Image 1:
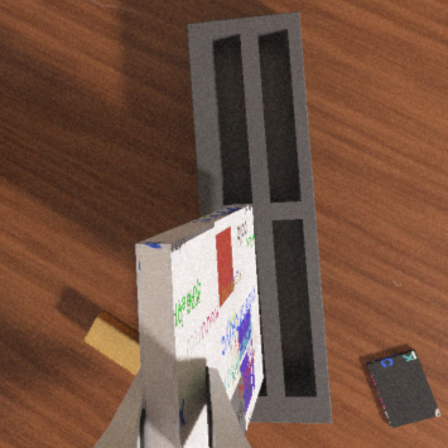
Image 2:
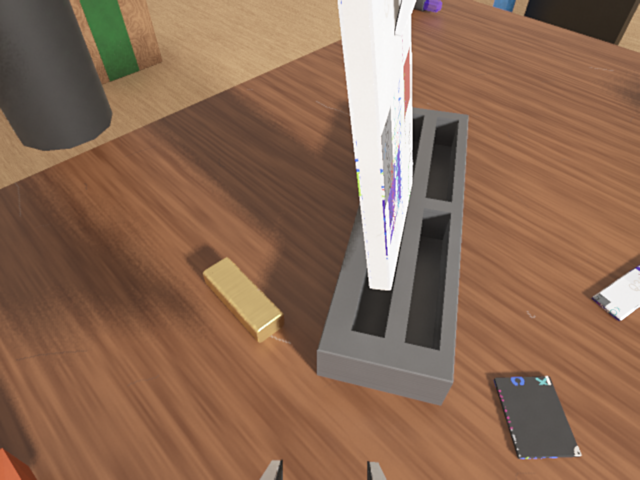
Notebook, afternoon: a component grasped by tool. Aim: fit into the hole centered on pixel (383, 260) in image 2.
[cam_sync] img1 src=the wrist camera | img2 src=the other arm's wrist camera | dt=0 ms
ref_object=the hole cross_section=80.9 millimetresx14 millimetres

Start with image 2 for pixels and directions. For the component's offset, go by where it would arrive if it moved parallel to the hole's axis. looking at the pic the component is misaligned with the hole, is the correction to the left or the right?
to the left
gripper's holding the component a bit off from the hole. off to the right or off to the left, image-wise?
to the right
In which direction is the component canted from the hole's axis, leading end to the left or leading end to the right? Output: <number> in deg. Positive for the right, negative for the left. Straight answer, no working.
+10
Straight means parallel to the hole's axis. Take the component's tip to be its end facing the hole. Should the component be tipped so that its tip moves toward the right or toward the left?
Its tip should move toward the left.
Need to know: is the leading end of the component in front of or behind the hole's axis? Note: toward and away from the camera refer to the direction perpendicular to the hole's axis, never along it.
behind
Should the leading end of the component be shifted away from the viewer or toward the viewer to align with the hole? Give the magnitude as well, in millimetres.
toward, 12 mm
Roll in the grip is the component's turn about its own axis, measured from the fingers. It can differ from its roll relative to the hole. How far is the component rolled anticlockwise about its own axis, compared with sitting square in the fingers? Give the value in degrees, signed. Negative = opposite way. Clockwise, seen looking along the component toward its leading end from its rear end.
+3
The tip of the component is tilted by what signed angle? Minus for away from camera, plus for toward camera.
+3°
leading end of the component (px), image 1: x=247, y=289
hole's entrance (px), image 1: x=245, y=308
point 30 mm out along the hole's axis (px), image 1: x=245, y=334
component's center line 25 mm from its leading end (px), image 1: x=237, y=305
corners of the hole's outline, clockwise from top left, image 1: x=224, y=222, x=254, y=221, x=267, y=396, x=236, y=396
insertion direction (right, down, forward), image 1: [0.15, 0.03, 0.99]
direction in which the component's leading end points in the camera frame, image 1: [0.32, 0.06, 0.95]
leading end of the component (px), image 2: x=393, y=227
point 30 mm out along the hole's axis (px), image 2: x=391, y=214
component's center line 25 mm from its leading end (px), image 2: x=391, y=184
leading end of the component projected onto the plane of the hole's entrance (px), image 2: x=391, y=242
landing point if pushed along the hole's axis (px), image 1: x=247, y=282
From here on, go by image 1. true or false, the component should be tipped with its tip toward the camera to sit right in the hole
true
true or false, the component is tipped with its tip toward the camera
false
